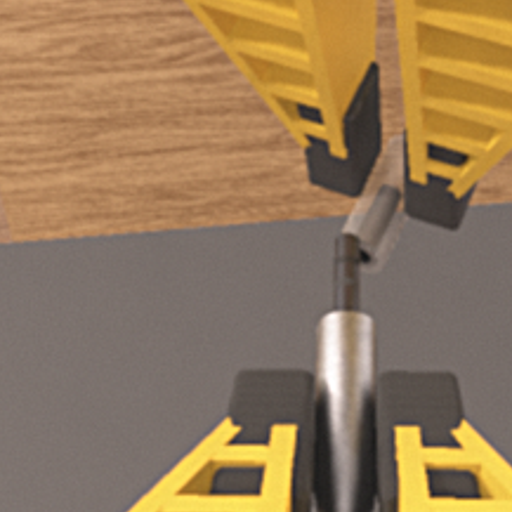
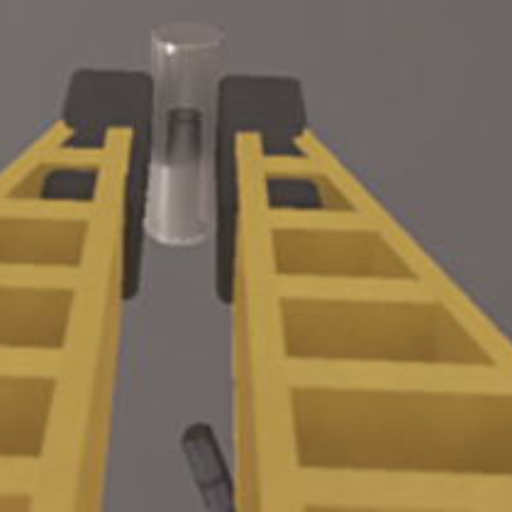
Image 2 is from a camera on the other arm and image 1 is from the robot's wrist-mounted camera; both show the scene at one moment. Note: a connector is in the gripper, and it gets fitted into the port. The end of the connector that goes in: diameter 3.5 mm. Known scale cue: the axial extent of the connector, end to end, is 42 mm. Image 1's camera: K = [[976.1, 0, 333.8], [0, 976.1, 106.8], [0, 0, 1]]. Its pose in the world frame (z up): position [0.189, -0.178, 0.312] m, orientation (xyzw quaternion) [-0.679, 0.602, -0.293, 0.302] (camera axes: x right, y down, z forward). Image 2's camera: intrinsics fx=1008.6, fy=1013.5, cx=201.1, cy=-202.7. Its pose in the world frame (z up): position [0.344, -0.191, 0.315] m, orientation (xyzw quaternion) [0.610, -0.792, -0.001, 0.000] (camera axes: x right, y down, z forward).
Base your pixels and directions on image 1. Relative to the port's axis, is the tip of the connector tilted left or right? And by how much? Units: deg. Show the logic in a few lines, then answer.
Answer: Tip at (347, 237)
30 mm back along its center line: (345, 447)
If it were straight, that would be at (250, 426)
The difference has a component of 94.4 px right
At about 8.55 px/mm, that's 94.4 / 8.55 = 11.0 mm
Its tail end leans asin(11.0 / 30) = 22° that way, so its tip points left
Answer: 22° left
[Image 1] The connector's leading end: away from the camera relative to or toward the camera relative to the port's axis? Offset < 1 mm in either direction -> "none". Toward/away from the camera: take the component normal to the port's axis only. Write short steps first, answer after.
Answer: Image 1: tip at (347, 237), port at (359, 255)
Image 2: tip at (195, 432), port at (180, 225)
Let g be the gap along the axis, d the offset away from image 1's camera, and s the offset to the right in image 1
s ≈ -2.8 mm
In image 1 it looks -1.4 mm out along the axis: 0.84 g + 0.54 d + 0.01 s = -1.4
In image 2 it looks 19.4 mm out along the axis: 0.87 g - 0.47 d - 0.12 s = 19.4
Solving: g = 11.2 mm, d = -19.9 mm
Answer: toward
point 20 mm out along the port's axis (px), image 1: (308, 357)
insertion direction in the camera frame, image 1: [0.39, -0.66, 0.64]
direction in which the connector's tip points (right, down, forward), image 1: [0.02, -0.73, 0.69]
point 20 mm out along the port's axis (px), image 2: (174, 380)
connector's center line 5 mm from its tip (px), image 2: (211, 474)
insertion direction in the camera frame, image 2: [0.04, -0.99, -0.11]
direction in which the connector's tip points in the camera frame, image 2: [-0.34, -0.93, -0.11]
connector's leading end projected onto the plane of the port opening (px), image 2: (199, 330)
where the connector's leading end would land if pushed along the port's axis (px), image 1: (377, 180)
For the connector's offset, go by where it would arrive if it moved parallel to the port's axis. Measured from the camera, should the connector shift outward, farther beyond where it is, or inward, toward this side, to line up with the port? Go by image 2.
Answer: Outward
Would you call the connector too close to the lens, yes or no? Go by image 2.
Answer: Yes
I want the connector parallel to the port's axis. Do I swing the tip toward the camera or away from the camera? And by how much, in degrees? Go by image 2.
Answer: 1° away
